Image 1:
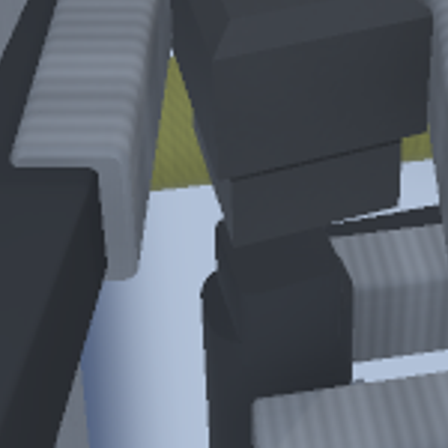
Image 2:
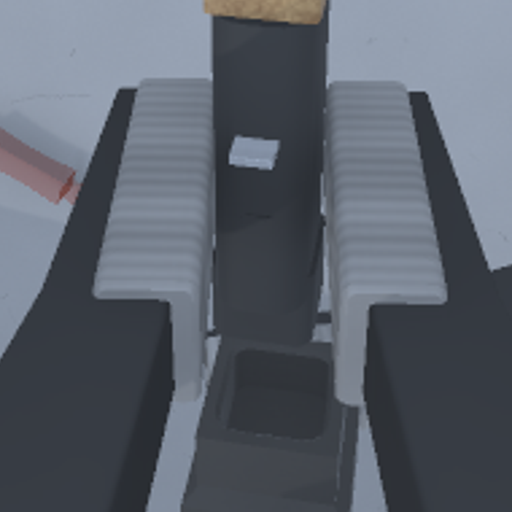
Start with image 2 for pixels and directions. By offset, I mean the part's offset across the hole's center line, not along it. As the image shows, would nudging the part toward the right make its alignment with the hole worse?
No
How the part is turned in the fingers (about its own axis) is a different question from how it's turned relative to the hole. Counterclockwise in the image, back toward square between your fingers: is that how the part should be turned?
Yes
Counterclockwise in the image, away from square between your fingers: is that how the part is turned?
No
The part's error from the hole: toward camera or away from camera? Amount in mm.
Away from camera, 1 mm.
